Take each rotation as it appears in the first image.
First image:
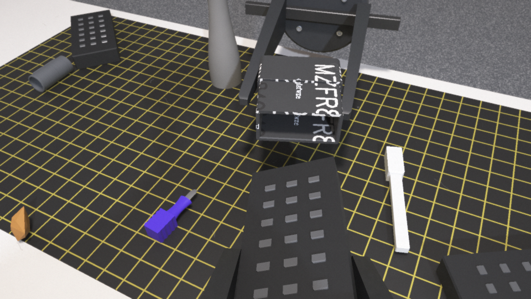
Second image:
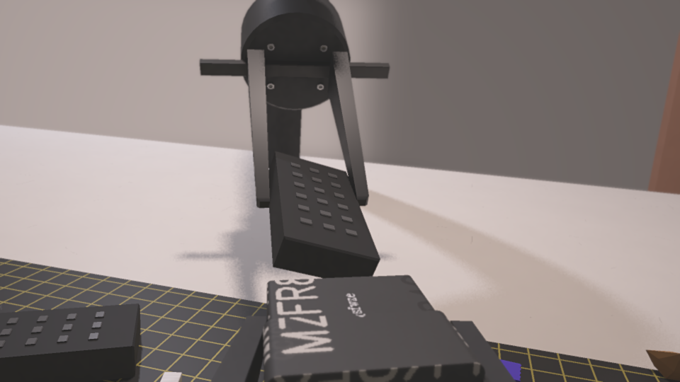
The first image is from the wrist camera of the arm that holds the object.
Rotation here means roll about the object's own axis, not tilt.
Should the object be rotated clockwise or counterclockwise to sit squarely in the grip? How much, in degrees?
17 degrees clockwise
